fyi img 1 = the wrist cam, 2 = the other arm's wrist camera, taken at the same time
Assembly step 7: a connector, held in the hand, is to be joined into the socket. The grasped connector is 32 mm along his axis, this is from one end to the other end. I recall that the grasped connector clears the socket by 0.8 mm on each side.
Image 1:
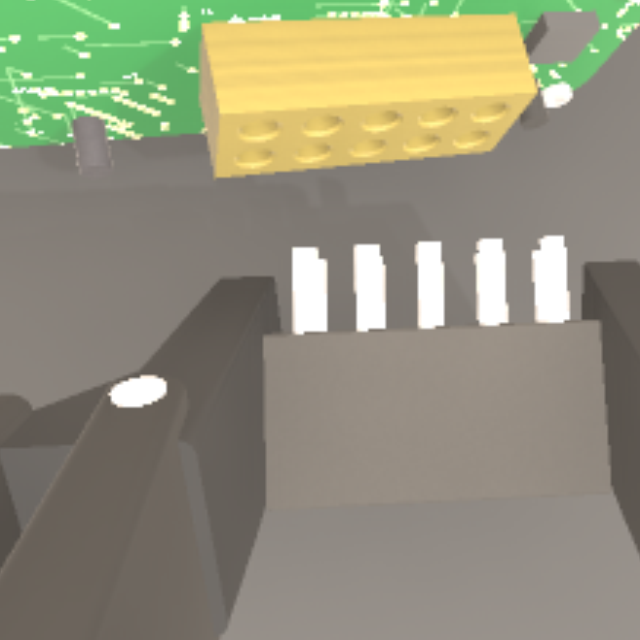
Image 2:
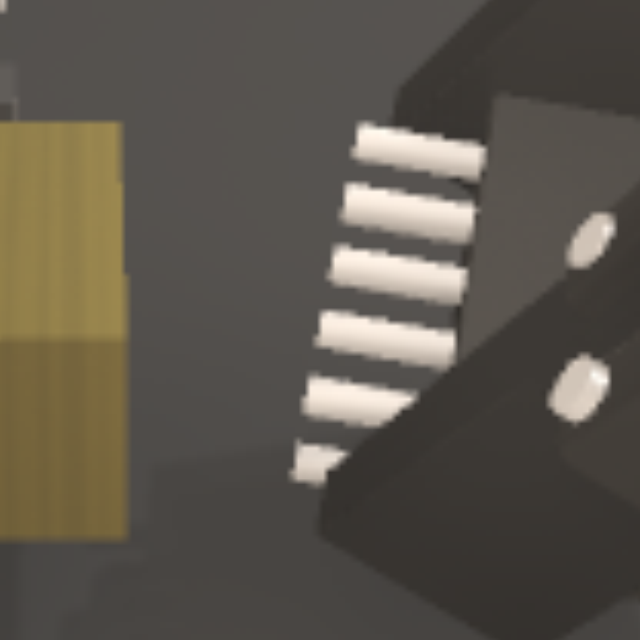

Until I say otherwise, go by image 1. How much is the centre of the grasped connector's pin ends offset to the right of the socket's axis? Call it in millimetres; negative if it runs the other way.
3
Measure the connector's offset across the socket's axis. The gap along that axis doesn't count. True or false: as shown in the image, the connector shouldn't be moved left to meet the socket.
False
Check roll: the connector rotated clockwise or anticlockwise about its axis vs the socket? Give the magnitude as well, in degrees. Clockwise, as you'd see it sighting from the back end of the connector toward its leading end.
17.9° anticlockwise
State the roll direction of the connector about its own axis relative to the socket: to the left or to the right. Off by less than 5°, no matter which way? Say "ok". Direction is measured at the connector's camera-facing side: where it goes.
Left
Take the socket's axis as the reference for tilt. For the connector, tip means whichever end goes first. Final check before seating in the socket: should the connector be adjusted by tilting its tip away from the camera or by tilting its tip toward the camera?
It should be adjusted by tilting its tip 3.8° away from the camera.
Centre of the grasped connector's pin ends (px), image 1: (429, 250)
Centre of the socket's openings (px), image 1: (375, 135)
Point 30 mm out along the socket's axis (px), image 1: (426, 344)
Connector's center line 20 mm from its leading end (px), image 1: (435, 399)
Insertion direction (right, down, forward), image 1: [-0.24, -0.95, 0.19]
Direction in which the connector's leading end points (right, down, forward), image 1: [-0.05, -0.99, 0.12]
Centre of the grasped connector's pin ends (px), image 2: (327, 296)
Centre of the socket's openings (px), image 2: (122, 319)
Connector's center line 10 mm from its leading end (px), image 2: (442, 316)
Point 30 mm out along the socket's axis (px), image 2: (476, 316)
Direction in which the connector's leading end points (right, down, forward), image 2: [-0.98, -0.18, 0.05]
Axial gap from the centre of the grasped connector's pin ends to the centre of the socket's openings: 18 mm
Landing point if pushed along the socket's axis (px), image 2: (122, 297)
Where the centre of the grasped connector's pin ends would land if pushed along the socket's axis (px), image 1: (399, 132)
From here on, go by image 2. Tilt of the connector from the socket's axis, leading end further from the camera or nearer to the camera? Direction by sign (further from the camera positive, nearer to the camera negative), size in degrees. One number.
5.0
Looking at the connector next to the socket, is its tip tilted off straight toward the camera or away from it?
Its tip is tilted off away from the camera.
